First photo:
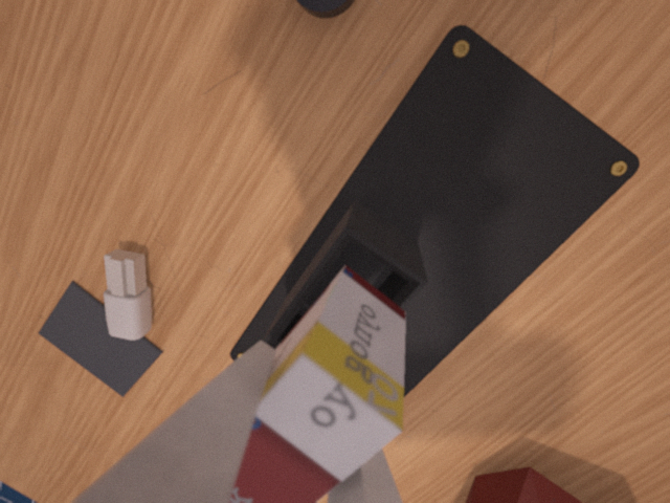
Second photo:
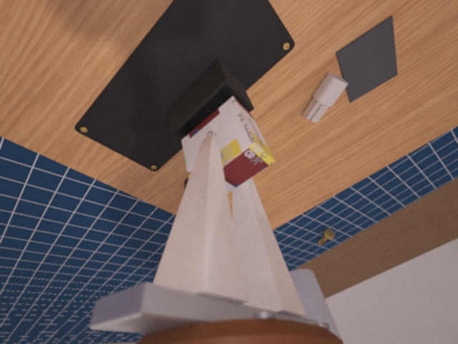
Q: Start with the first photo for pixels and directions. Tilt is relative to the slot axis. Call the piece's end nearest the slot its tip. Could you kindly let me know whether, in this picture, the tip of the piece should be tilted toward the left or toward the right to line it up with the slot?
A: The tip should be tilted toward the left.
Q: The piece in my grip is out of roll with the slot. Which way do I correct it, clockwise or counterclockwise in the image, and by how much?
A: Counterclockwise, by 2°.
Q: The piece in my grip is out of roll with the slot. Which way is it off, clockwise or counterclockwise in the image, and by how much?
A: Clockwise, by 2°.
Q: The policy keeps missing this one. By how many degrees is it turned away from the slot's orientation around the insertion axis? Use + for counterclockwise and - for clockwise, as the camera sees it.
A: -2°
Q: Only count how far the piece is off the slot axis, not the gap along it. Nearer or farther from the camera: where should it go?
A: nearer
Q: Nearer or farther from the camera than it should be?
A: farther
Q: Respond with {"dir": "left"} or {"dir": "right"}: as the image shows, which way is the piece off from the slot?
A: {"dir": "left"}
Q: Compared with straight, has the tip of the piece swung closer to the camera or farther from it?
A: farther
